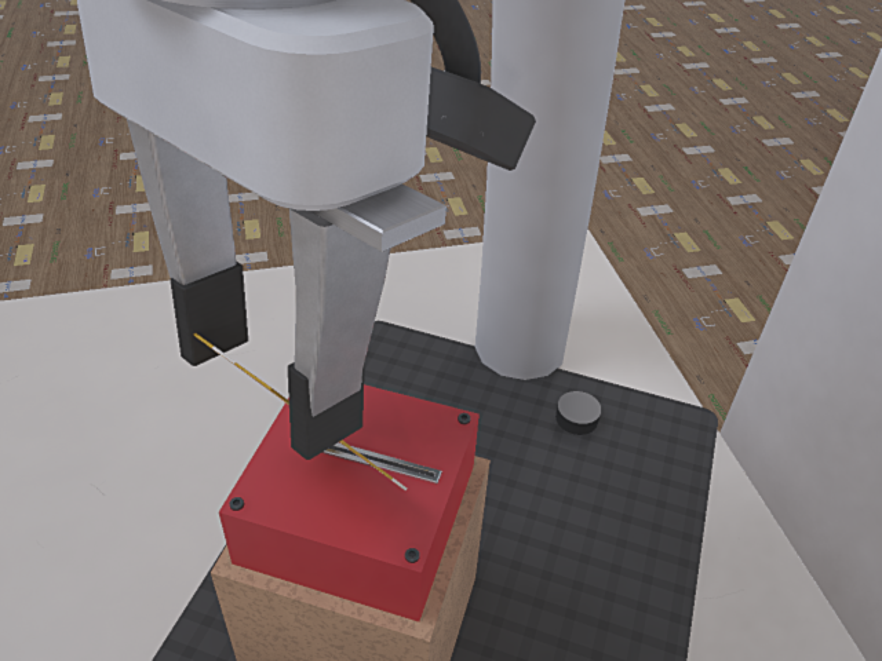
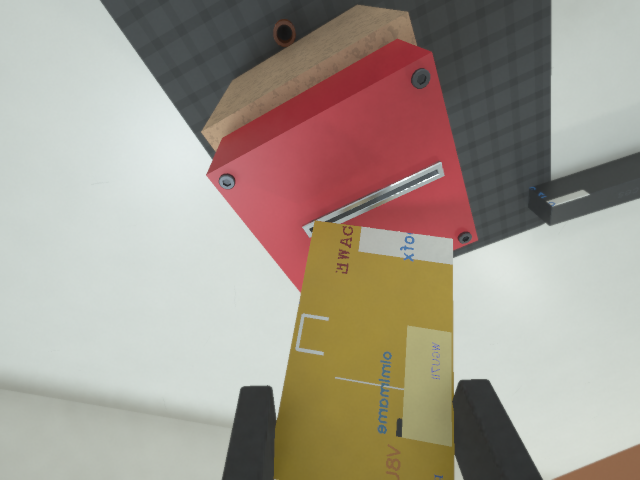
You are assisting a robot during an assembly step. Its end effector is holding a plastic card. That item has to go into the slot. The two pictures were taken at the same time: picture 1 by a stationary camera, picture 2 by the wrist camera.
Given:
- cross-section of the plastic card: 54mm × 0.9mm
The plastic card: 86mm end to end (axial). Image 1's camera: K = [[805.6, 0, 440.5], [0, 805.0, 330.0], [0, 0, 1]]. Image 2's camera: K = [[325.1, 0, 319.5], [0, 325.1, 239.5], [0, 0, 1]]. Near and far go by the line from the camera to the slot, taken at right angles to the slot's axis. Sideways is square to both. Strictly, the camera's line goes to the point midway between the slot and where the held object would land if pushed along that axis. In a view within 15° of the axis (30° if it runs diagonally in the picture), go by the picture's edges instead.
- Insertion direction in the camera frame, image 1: [-0.04, 0.73, 0.68]

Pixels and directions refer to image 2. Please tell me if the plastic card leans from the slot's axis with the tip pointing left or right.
Right

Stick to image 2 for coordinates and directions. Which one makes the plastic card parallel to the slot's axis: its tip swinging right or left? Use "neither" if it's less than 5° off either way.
Left
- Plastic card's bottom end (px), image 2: (382, 229)

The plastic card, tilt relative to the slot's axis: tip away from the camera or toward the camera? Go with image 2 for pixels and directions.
Toward

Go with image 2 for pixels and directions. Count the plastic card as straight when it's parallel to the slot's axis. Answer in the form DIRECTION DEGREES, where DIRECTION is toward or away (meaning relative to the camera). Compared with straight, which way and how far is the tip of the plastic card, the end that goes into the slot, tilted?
toward 22
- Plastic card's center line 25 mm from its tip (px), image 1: (330, 434)

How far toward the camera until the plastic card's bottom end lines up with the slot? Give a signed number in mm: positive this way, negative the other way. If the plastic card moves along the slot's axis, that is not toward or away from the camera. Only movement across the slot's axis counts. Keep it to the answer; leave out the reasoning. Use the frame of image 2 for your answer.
8

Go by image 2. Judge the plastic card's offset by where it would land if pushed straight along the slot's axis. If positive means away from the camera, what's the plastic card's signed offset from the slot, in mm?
+8 mm
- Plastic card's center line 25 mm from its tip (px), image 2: (376, 290)
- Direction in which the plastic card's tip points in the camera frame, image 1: [0.47, 0.51, 0.72]
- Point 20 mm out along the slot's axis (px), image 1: (371, 427)
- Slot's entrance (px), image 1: (372, 458)
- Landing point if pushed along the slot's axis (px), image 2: (377, 217)
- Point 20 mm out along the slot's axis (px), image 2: (383, 231)
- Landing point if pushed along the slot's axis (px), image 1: (365, 472)
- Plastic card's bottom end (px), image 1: (364, 459)
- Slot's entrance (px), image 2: (371, 202)

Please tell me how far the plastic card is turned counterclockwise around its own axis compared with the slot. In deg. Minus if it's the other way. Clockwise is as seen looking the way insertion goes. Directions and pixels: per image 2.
-27

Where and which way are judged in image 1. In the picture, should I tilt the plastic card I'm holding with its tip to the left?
Yes

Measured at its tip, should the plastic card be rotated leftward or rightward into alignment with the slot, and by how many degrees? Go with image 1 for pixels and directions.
Leftward, 31°
